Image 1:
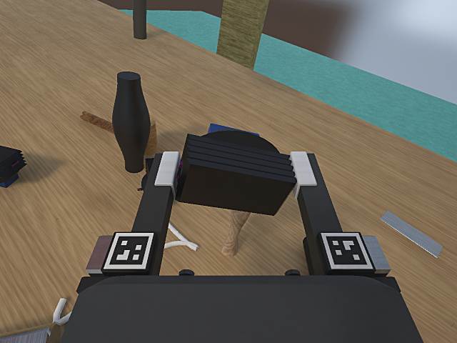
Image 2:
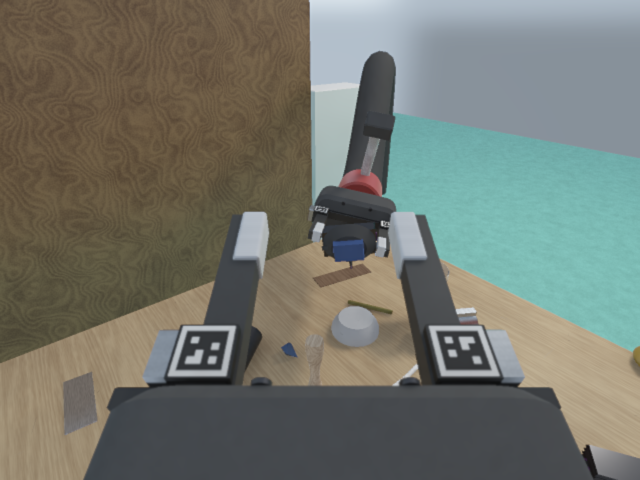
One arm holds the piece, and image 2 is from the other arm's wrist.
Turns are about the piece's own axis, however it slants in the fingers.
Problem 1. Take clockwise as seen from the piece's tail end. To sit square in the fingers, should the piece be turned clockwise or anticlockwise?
Anticlockwise

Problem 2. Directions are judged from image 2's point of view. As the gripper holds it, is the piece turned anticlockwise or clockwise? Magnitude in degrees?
Anticlockwise, 18 degrees

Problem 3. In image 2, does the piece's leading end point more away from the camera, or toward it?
Toward
